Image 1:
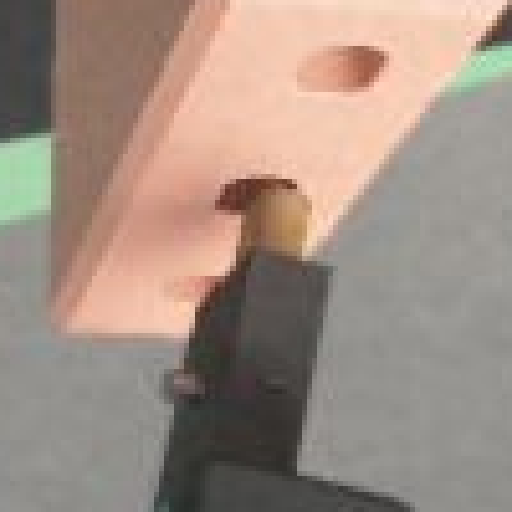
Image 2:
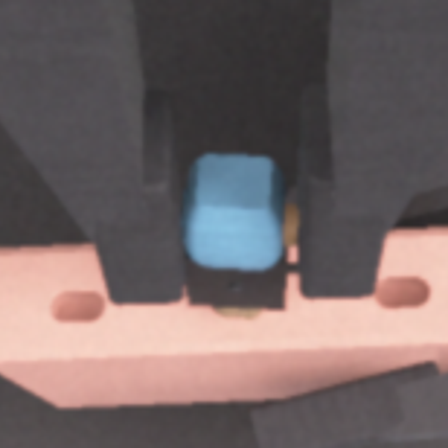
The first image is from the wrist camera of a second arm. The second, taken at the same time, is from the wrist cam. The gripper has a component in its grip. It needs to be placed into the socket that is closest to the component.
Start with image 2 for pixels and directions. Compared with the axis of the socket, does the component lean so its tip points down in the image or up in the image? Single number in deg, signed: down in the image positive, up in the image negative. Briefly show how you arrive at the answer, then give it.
Tip at (238, 307)
30 mm back along its center line: (234, 197)
If it were straight, that would be at (223, 255)
The difference has a component of 59.0 px up in the image
At about 9.16 px/mm, that's 59.0 / 9.16 = 6.4 mm
Its tail end leans asin(6.4 / 30) = 12° that way, so its tip points down in the image
Answer: 12
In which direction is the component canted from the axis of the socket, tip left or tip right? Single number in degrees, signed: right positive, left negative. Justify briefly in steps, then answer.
Tip at (238, 307)
30 mm back along its center line: (234, 197)
If it were straight, that would be at (223, 255)
The difference has a component of 10.8 px right
At about 9.43 px/mm, that's 10.8 / 9.43 = 1.1 mm
Its tail end leans asin(1.1 / 30) = 2° that way, so its tip points left
Answer: -2
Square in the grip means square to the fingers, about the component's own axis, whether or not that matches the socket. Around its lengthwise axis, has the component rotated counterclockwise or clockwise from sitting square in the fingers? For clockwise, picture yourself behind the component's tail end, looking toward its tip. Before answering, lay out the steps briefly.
Across its tip, its midline runs from (214, 306) to (263, 309)
Square in the fingers, that would run from (214, 308) to (263, 307)
So it's rolled about 5° clockwise
Answer: clockwise
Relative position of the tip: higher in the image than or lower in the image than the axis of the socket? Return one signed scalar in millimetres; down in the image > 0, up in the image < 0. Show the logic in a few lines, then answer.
Tip at (238, 307), socket at (238, 298)
Gap along the axis ≈ 0.5 mm
Pushed straight in, it lands at (239, 308)
Its miss has a component of 9.9 px down in the image
Scale that way ≈ 7.66 px/mm
Offset = 9.9 / 7.66 = 1.3 mm
Answer: 1.3
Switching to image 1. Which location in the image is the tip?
(278, 206)
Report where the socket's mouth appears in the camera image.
(256, 197)
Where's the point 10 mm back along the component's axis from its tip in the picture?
(245, 368)
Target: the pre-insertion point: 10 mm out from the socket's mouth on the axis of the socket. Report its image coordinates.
(258, 366)
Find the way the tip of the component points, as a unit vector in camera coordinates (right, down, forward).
[0.19, -0.84, 0.51]
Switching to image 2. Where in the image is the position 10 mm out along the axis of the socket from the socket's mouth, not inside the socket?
(233, 282)
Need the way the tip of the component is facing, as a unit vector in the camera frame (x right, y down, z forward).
[0.02, 0.43, 0.90]
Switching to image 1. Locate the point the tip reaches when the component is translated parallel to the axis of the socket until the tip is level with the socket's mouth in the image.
(278, 197)
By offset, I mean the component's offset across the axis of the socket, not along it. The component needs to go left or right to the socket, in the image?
Left
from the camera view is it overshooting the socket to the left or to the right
to the right
